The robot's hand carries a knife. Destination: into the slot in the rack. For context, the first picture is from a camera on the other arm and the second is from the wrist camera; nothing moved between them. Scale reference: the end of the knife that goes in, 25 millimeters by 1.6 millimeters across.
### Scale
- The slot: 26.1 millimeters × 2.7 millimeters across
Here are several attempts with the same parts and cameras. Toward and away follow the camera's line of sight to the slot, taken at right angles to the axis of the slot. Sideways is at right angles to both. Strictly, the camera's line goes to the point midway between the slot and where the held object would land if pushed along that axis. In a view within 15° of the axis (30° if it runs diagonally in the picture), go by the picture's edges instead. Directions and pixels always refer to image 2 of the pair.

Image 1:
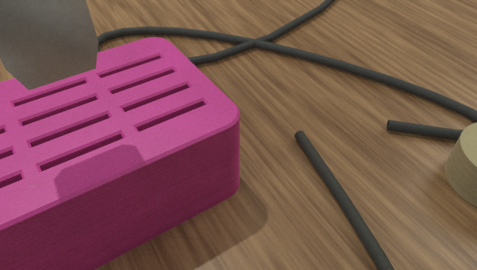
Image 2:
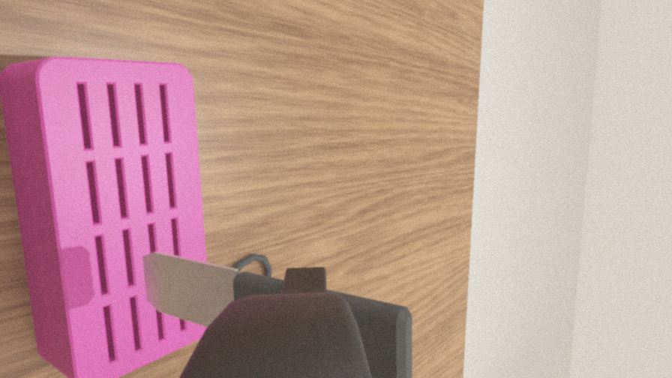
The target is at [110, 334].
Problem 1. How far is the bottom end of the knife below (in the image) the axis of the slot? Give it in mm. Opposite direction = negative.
-25.8
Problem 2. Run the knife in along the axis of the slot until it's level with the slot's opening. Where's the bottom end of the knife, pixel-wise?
[117, 267]

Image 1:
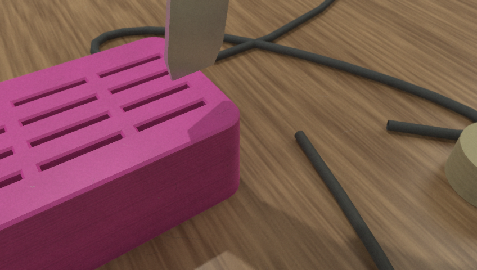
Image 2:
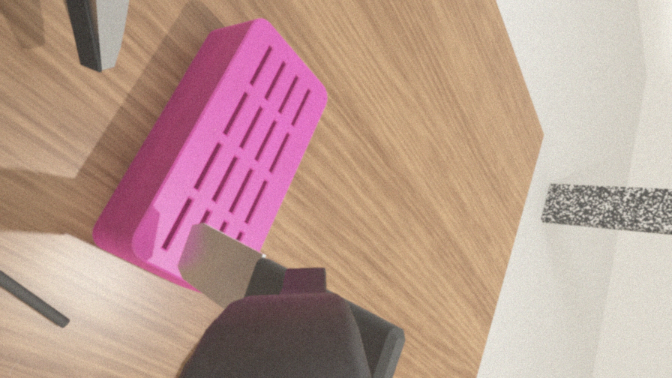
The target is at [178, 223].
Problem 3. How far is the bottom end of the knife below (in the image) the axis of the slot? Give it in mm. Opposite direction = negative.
9.0
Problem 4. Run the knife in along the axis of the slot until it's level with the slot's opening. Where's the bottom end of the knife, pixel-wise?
[167, 241]

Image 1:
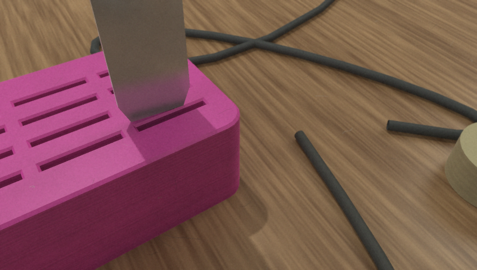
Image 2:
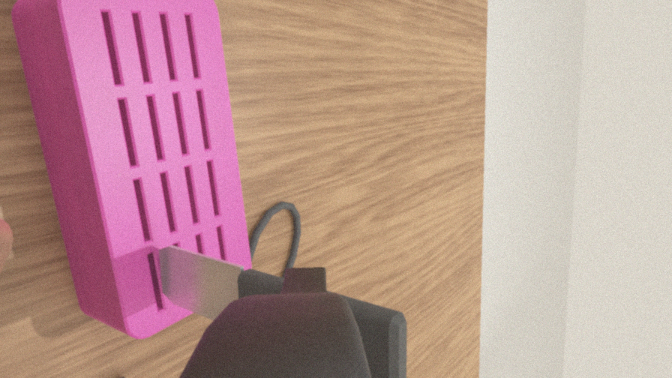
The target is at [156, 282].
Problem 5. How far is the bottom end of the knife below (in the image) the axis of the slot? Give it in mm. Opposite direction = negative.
-5.1
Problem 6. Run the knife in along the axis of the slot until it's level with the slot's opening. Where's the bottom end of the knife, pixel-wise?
[161, 271]

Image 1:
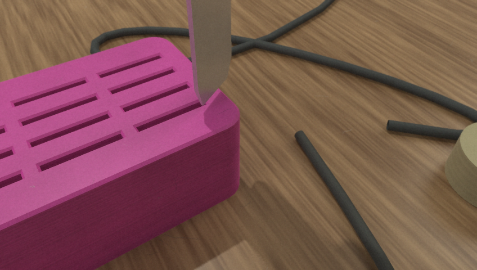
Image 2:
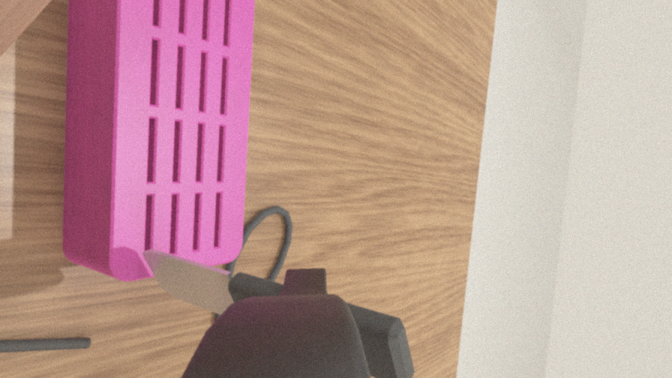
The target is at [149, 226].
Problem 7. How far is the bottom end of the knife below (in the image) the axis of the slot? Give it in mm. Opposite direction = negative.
16.5
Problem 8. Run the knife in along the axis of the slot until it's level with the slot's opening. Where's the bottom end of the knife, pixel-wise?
[148, 268]

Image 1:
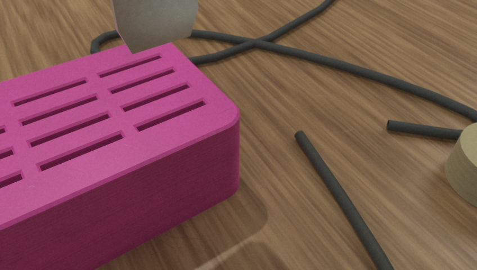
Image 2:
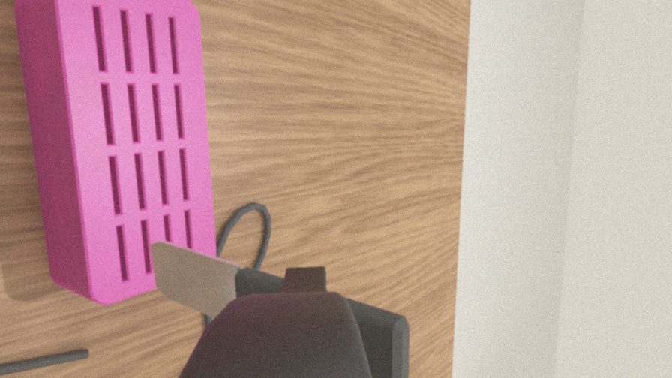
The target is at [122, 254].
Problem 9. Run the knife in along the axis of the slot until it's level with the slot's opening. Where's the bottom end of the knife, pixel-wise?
[115, 253]

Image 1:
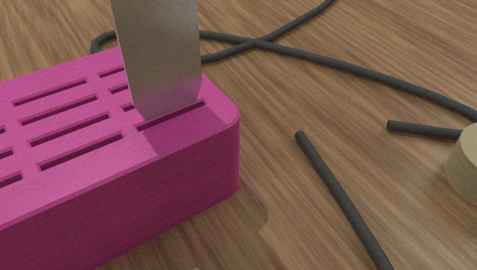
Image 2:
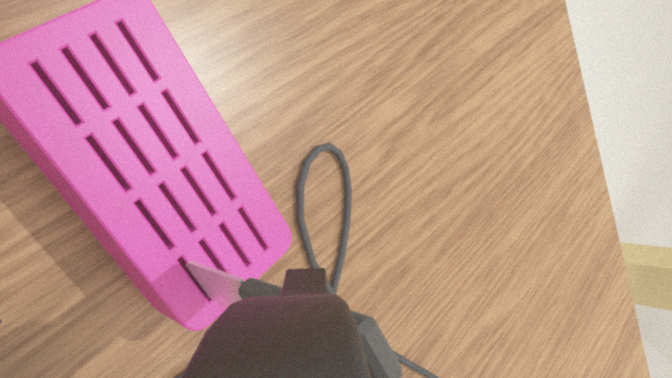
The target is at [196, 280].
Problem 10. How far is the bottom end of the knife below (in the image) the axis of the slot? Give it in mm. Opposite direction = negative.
-0.2
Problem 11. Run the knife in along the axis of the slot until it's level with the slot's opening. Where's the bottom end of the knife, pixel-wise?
[196, 279]
